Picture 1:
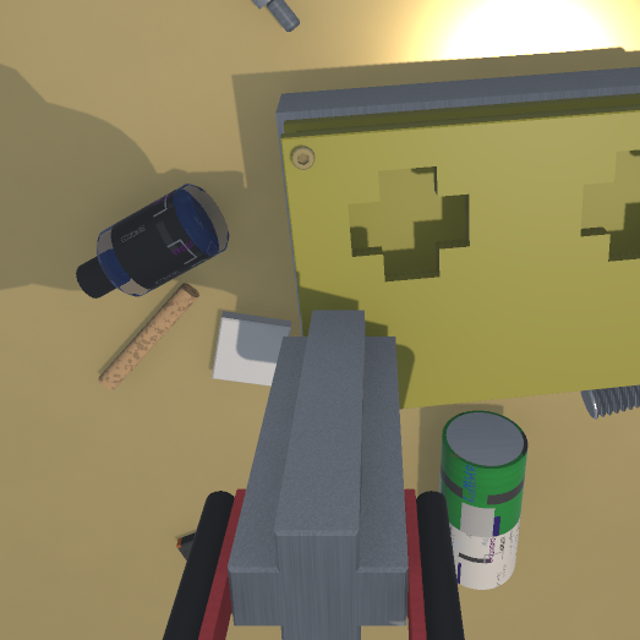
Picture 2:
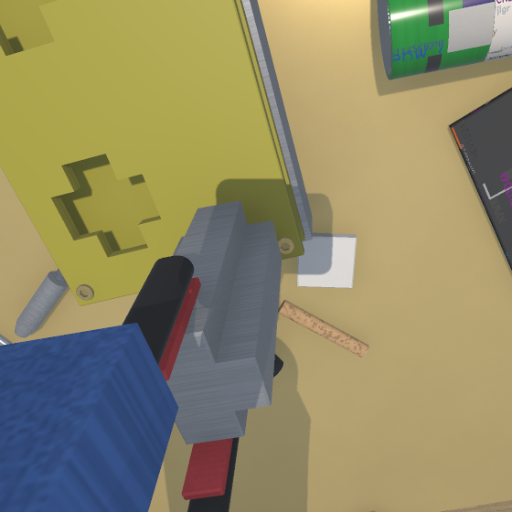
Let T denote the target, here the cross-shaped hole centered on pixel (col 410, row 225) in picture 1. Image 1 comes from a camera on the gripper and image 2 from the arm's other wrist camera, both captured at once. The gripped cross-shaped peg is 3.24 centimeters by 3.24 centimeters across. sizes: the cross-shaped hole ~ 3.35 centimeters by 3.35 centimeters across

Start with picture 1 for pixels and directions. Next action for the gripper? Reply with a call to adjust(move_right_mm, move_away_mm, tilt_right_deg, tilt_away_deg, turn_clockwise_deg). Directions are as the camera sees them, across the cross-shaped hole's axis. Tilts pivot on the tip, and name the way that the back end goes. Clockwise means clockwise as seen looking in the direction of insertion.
adjust(25.8, -36.5, 5, 0, -3)

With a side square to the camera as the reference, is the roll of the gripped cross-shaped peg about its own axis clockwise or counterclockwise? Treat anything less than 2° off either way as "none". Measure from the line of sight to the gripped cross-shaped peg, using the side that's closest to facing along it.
Counterclockwise

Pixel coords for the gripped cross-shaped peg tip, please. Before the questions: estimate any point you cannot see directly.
(339, 357)

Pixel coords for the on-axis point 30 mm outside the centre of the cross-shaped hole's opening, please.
(426, 274)

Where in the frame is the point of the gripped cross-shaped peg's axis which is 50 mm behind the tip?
(328, 490)

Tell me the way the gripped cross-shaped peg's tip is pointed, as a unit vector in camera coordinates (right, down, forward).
[0.00, -0.35, 0.94]

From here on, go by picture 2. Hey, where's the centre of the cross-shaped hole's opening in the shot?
(106, 208)

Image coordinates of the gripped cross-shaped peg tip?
(232, 247)

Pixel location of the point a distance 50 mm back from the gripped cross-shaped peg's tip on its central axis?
(211, 328)

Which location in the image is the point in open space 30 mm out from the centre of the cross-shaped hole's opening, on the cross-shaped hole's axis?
(68, 239)

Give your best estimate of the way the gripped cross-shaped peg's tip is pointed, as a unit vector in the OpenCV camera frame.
[-0.03, -0.58, 0.81]

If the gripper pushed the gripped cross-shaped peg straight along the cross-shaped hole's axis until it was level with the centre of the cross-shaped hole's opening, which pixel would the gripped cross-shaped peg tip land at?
(234, 243)

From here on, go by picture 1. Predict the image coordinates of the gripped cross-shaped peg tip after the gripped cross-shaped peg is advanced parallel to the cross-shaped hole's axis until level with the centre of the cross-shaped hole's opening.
(339, 351)

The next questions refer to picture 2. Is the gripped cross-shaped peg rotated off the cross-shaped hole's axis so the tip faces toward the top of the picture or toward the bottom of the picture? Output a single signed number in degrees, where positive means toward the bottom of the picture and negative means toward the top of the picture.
-4

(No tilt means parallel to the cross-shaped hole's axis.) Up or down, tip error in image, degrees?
Up 4°
